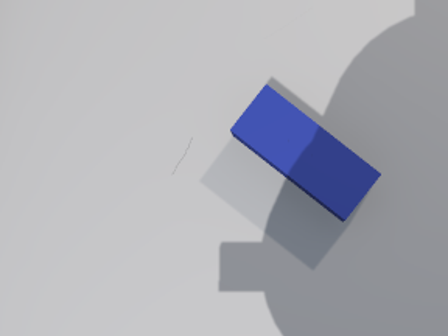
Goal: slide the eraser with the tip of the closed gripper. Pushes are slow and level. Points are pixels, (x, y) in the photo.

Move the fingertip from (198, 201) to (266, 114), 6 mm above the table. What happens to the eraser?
It slides, and turns clockwise by about 35° (seen from above).

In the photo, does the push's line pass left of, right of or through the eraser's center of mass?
Left of it

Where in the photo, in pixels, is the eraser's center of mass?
(305, 154)
